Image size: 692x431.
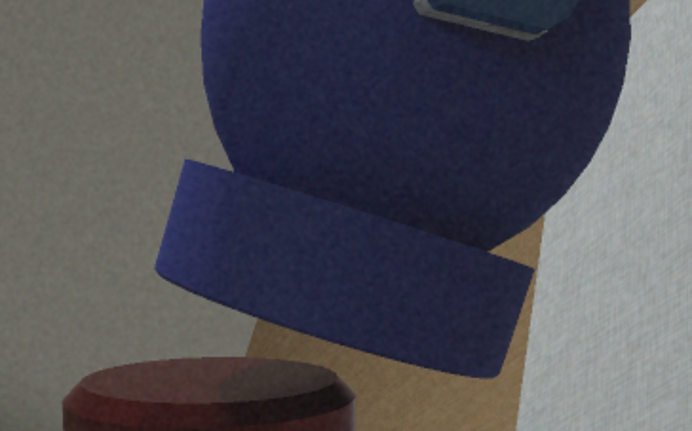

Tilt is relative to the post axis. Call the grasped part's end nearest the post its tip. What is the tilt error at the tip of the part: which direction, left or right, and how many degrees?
Left, 17°
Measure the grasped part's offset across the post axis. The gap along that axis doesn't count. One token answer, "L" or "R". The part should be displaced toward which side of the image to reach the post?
L
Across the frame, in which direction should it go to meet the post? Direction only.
left
